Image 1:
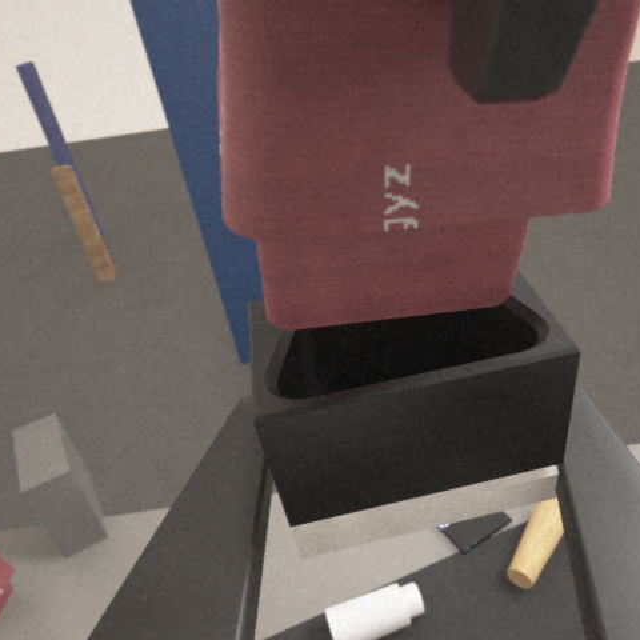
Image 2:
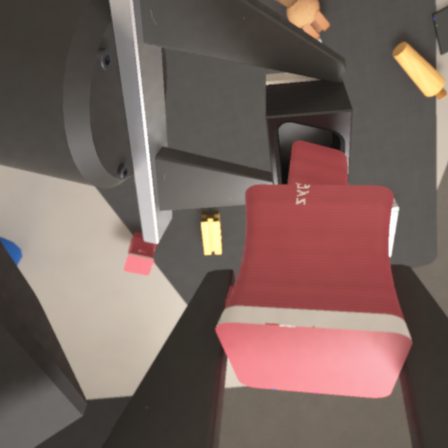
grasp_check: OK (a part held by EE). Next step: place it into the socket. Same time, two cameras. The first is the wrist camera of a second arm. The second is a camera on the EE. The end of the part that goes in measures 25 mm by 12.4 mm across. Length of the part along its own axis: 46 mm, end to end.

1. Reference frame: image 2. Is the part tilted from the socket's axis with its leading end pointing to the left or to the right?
Right
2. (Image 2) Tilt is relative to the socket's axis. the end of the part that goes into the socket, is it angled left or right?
right
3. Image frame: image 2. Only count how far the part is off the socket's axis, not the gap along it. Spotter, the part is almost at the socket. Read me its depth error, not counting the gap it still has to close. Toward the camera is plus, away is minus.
+0.6 mm
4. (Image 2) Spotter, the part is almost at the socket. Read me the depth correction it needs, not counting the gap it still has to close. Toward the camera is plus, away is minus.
-0.6 mm
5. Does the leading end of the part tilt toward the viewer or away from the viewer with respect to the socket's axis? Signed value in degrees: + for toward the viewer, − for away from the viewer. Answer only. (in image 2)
6
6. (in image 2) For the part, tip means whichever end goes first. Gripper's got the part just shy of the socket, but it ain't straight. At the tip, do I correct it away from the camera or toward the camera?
Away
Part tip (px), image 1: (381, 280)
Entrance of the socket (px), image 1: (397, 322)
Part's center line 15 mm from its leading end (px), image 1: (389, 151)
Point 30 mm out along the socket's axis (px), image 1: (366, 18)
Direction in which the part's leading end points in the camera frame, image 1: [-0.03, 0.71, 0.71]
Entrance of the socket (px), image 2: (310, 172)
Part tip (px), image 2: (320, 179)
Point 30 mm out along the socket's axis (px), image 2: (322, 259)
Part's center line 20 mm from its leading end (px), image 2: (317, 244)
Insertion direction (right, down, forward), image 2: [-0.01, -0.67, 0.74]
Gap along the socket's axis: 4.4 mm
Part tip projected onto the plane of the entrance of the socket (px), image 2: (318, 168)
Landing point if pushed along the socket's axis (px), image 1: (385, 313)
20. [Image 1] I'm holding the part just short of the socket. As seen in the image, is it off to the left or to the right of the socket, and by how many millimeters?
To the left, 1.2 mm
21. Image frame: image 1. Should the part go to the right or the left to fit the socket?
It should go to the right.
